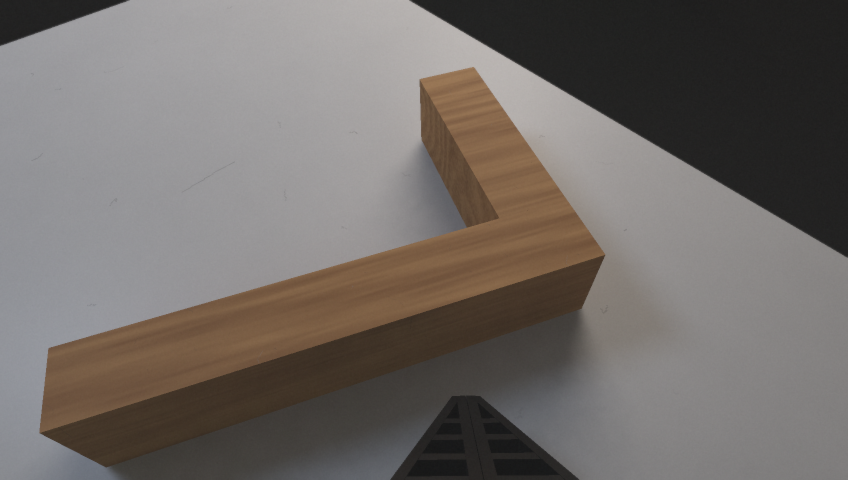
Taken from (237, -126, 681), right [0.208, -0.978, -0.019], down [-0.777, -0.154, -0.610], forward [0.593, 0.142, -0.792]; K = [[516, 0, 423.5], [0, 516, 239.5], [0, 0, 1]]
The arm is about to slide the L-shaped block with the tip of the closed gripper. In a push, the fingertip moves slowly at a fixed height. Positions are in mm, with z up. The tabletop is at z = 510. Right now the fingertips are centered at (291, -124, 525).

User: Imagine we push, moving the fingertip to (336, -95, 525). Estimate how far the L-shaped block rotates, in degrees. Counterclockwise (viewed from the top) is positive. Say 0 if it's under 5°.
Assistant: 0
